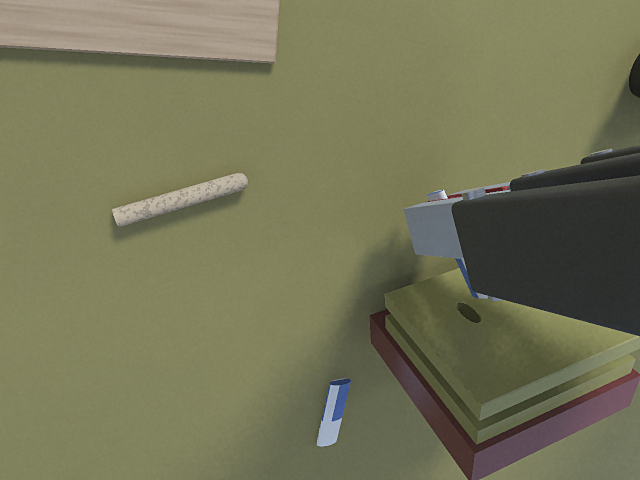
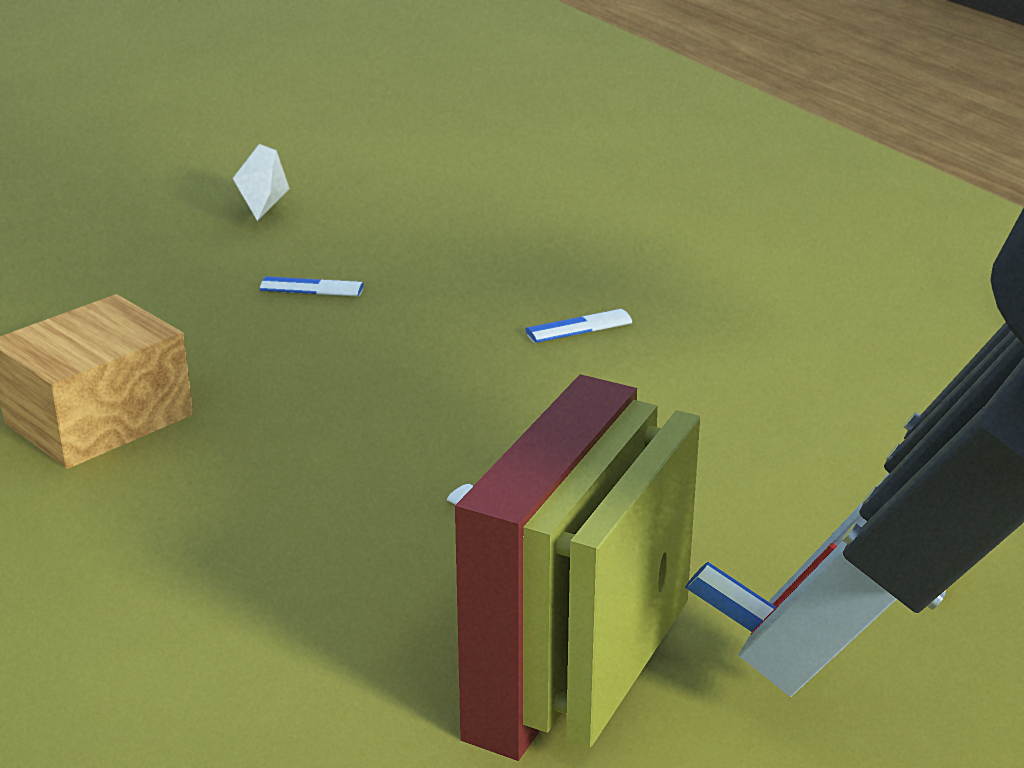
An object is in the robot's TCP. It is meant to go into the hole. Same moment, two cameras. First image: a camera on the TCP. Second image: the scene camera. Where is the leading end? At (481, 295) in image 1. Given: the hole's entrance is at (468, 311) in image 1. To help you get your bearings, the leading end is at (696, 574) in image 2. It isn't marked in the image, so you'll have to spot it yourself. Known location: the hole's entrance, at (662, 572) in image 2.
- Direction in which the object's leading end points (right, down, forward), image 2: [-0.83, -0.55, -0.06]
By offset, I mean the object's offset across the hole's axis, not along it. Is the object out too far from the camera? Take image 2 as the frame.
No
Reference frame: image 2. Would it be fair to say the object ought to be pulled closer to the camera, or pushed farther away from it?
pushed
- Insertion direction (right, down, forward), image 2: [-0.89, -0.22, 0.39]
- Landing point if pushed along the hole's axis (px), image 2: (660, 564)
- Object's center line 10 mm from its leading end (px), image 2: (731, 598)
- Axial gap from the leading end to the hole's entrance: 9.0 mm
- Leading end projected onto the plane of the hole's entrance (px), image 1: (479, 316)
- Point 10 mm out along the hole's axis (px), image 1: (470, 288)
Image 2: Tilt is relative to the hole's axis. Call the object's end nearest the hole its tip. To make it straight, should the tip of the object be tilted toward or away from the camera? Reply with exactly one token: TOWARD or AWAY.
AWAY
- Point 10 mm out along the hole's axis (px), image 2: (702, 584)
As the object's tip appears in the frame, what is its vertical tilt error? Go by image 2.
Tip tilted up
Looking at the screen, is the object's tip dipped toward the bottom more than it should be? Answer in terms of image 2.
No
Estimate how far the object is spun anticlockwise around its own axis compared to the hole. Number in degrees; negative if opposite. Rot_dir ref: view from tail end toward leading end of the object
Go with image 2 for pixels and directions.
+1
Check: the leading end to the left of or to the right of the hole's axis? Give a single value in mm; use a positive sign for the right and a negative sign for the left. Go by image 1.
+3.6
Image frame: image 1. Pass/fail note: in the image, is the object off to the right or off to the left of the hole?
Off to the right
